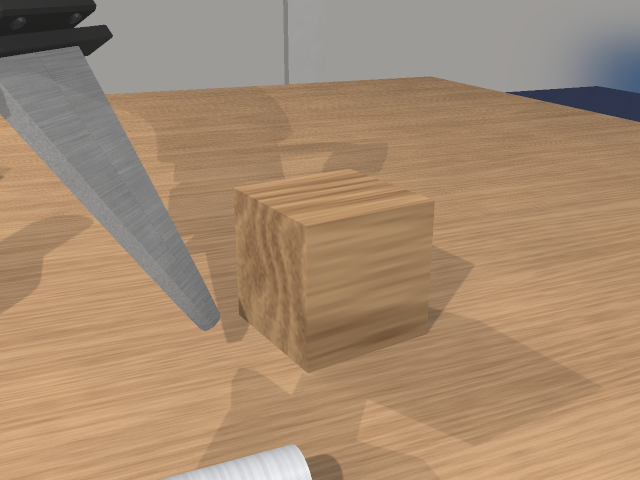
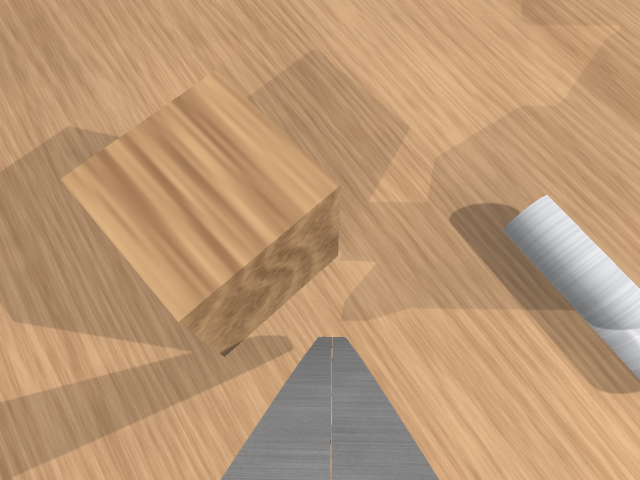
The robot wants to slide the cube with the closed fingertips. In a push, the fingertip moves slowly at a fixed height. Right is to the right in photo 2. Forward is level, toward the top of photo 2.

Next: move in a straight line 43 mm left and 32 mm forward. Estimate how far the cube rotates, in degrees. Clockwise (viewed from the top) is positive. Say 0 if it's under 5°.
23

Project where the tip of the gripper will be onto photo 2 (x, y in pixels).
(213, 256)

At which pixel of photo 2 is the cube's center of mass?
(220, 223)
